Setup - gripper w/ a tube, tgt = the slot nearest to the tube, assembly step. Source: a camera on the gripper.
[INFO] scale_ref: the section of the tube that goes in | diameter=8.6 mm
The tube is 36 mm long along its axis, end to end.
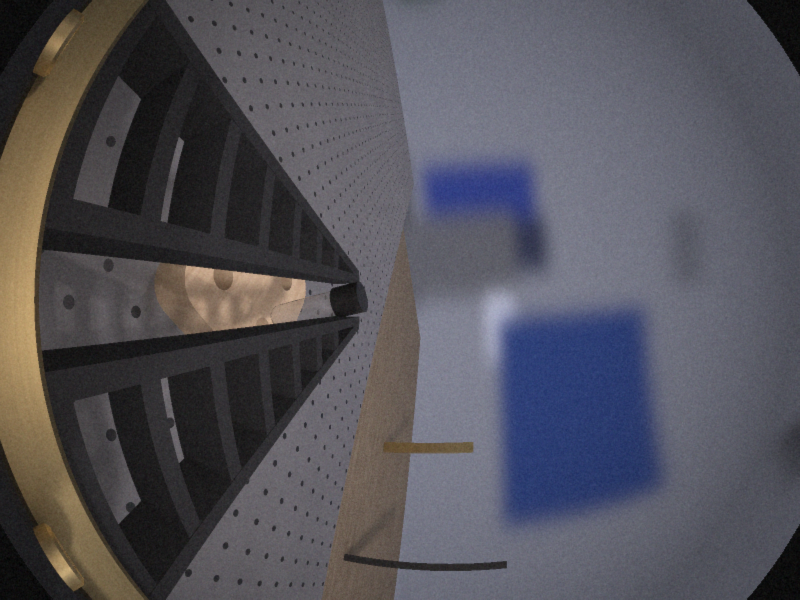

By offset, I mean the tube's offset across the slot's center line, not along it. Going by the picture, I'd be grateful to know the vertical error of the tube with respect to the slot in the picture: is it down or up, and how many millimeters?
Up, 4 mm
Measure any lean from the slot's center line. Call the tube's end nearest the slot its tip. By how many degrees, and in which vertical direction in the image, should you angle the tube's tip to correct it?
9° up
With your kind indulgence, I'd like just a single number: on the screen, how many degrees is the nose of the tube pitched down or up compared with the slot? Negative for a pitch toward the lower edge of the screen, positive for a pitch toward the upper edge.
-9°
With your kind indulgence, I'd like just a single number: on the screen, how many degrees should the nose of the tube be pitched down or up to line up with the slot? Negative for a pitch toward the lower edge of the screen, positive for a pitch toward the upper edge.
+9°
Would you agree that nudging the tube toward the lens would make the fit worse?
Yes
